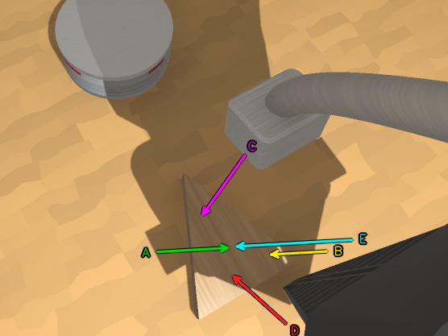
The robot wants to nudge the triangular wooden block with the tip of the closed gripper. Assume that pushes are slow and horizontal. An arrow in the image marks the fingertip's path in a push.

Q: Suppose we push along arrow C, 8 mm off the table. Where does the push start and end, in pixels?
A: From [245, 155] to [203, 214]

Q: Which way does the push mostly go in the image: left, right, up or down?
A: down

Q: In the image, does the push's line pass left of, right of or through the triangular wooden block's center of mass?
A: Left of it

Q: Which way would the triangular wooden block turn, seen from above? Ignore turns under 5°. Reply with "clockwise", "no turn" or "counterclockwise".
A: counterclockwise
